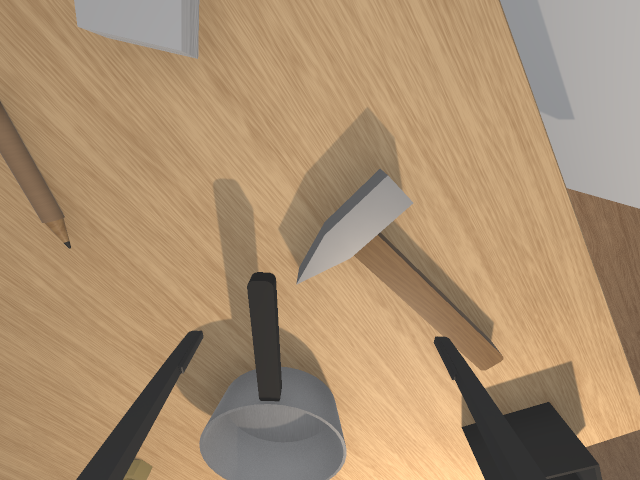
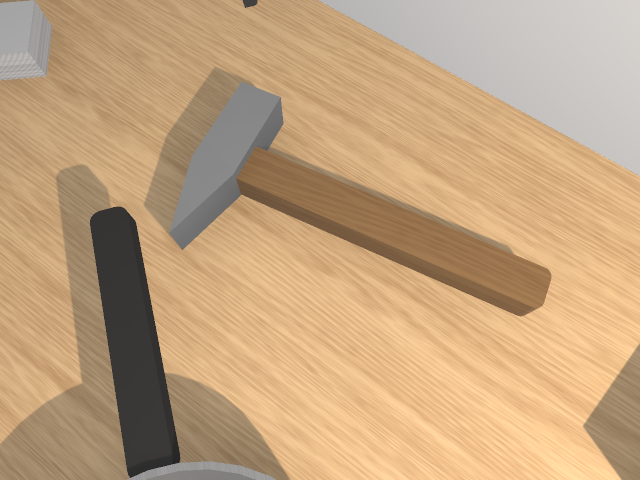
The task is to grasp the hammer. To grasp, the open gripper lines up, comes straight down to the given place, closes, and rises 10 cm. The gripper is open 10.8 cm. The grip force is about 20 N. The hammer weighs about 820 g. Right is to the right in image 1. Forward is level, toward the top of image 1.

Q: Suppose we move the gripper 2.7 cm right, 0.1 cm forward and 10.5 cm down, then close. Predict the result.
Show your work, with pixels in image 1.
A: Open fingertips: [288, 240] and [419, 243]
Their height above the table: 3.8 cm
Way in: clear.
Between the pads: nothing. They close 0.6 cm short of it.
Answer: The fingers miss it, and close on air.

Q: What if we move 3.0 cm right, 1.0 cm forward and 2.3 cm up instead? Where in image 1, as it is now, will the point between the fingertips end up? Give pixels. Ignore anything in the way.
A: [396, 361]

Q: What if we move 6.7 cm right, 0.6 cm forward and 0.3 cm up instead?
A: [468, 332]
